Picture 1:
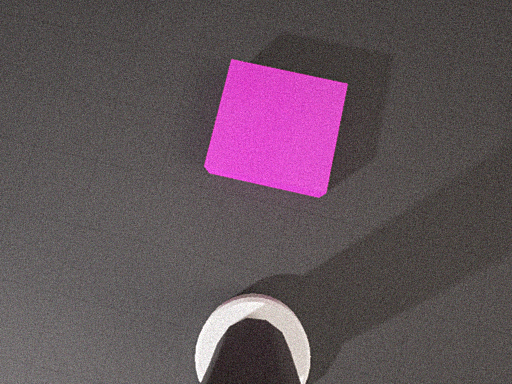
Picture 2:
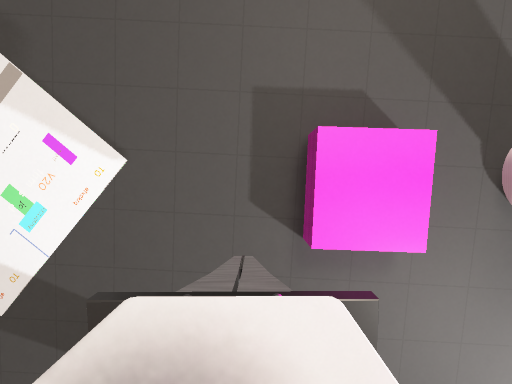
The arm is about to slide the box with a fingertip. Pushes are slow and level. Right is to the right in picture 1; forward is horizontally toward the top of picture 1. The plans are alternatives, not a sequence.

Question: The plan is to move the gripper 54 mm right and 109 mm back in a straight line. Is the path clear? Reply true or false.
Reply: true

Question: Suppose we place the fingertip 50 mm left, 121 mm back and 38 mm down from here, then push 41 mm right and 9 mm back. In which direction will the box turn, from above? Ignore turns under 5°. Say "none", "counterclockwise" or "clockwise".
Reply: counterclockwise

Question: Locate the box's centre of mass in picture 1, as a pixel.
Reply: (276, 129)

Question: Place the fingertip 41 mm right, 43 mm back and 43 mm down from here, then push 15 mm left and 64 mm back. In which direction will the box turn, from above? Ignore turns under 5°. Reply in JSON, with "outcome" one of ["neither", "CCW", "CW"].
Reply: {"outcome": "neither"}

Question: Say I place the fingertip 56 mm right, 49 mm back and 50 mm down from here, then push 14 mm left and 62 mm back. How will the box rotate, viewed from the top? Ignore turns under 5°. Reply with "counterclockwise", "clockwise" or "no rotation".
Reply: clockwise
